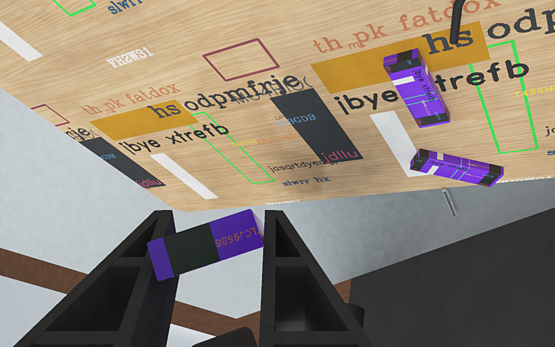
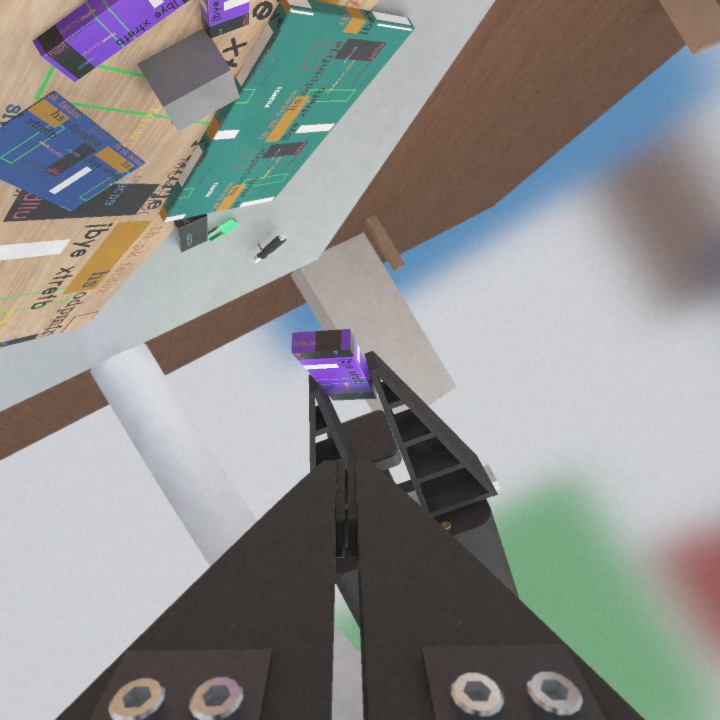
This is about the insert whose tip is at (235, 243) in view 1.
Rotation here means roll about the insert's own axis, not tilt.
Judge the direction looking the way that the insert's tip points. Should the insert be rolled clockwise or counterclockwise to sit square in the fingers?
clockwise
